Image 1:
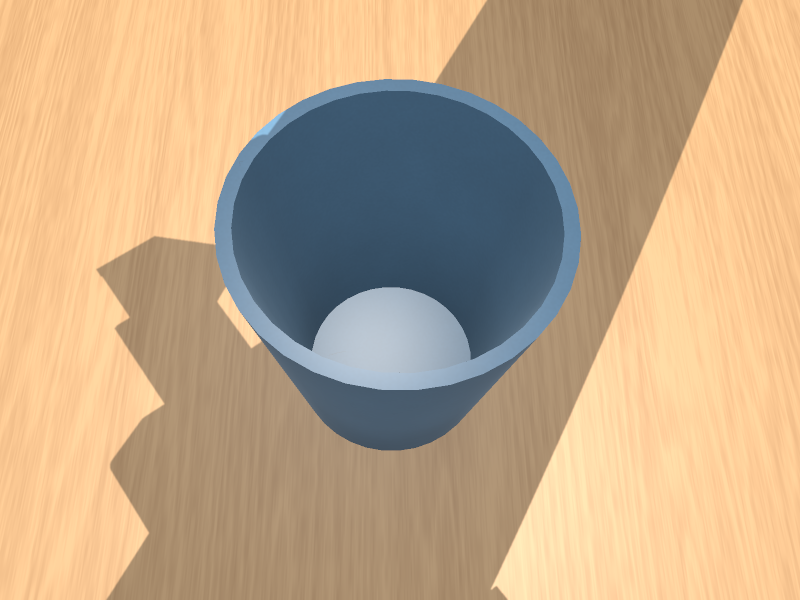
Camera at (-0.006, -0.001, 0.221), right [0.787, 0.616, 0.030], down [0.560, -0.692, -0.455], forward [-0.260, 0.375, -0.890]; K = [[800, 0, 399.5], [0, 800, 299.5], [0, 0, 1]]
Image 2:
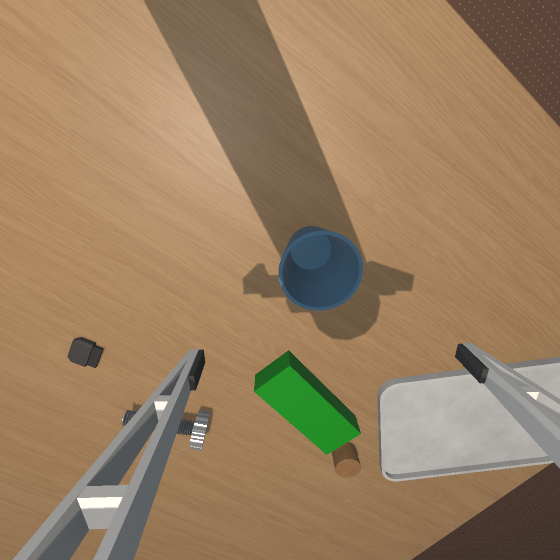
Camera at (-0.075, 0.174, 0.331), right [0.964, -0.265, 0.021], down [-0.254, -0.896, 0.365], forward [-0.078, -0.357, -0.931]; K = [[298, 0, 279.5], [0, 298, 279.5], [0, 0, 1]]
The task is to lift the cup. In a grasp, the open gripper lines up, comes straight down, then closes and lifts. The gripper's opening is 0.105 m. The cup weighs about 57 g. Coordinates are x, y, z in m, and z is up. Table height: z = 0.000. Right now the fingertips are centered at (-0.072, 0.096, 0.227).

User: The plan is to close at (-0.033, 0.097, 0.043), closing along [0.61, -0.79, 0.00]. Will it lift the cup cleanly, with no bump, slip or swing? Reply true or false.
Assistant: false
